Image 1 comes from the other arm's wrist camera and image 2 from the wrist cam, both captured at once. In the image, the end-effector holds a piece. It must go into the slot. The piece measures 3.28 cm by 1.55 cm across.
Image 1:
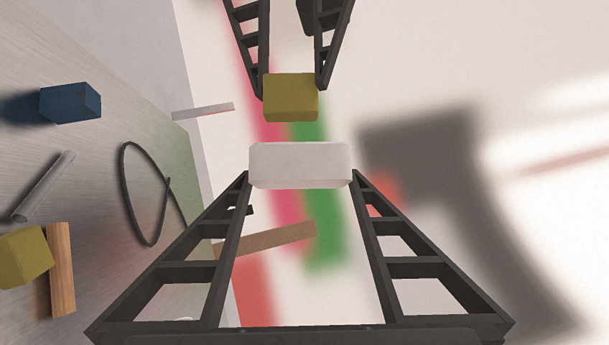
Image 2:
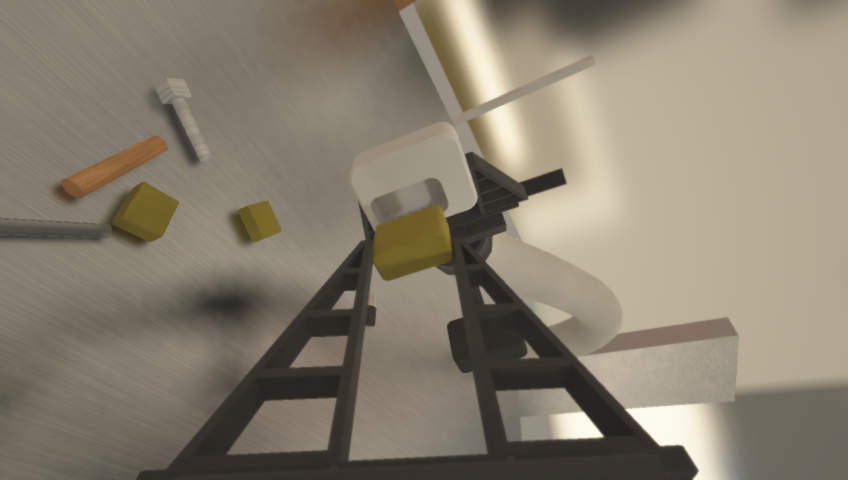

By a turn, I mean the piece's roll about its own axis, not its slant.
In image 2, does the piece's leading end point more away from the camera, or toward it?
Away
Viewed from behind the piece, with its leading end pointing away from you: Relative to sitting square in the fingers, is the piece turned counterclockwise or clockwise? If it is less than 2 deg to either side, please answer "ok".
Counterclockwise
